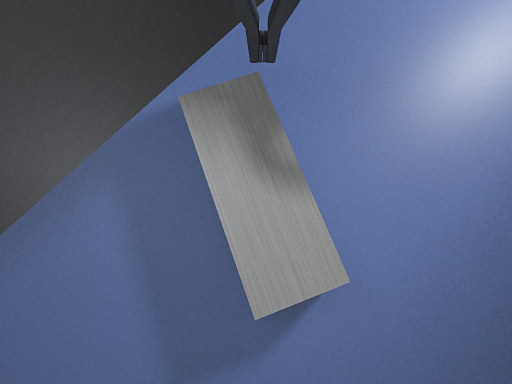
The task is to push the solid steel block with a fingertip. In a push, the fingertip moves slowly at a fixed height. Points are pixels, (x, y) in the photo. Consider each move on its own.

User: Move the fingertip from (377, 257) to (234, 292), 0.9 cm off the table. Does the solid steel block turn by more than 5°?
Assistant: Yes.

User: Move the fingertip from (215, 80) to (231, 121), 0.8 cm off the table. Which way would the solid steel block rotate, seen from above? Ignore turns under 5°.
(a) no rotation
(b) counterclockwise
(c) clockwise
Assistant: a

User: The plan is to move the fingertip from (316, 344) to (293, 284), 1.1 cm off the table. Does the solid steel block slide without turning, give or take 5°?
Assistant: Yes

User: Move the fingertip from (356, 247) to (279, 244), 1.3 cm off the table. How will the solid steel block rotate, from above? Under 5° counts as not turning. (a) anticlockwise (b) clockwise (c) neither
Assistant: b

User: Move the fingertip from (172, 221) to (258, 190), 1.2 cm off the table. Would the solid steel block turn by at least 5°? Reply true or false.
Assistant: false

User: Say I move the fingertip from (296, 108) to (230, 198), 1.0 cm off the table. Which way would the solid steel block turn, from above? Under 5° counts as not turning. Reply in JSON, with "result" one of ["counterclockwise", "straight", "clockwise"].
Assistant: {"result": "counterclockwise"}
